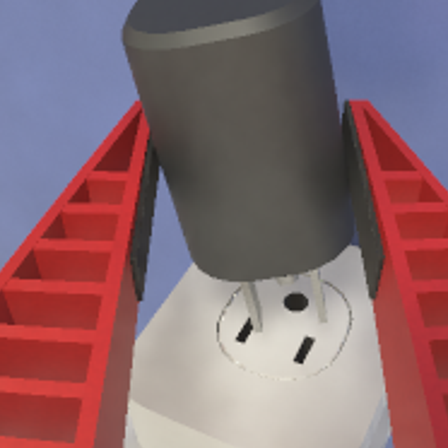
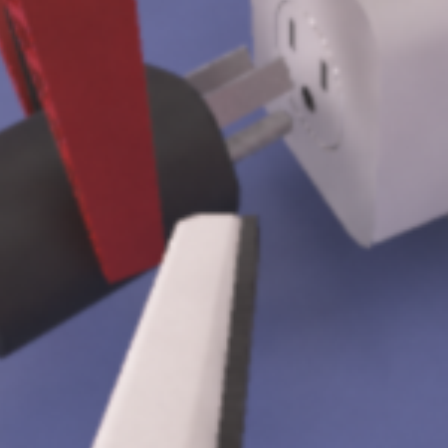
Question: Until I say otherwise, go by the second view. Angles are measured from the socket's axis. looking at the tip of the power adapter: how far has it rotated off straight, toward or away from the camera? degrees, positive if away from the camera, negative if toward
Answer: +8°

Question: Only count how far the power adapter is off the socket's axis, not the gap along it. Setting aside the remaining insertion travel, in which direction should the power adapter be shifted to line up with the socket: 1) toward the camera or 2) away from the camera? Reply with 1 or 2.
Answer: 1

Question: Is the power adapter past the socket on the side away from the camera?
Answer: Yes

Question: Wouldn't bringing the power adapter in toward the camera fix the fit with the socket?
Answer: Yes

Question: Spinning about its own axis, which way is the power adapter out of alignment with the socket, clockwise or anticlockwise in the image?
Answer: It's out anticlockwise.

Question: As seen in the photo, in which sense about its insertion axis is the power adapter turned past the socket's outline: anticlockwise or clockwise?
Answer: anticlockwise

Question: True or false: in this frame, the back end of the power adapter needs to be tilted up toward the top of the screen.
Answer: True
